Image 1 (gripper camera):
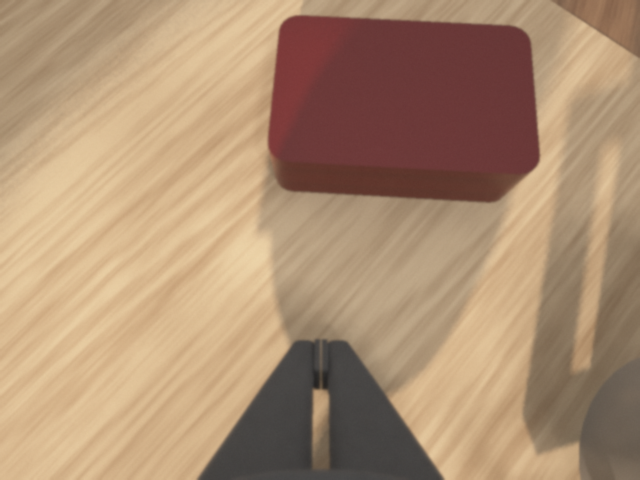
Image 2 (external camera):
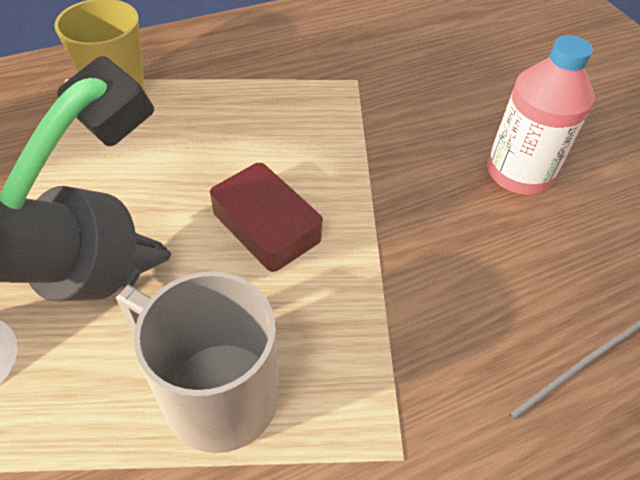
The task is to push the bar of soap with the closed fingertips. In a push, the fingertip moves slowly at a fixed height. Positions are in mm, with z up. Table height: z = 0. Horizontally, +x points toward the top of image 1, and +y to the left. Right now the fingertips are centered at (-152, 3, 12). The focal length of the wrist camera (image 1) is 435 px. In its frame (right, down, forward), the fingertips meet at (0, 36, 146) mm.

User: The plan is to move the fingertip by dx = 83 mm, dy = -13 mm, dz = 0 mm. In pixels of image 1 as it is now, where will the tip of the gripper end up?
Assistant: (354, 126)

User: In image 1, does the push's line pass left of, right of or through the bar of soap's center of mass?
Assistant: Left of it

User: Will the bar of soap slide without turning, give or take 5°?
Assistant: No
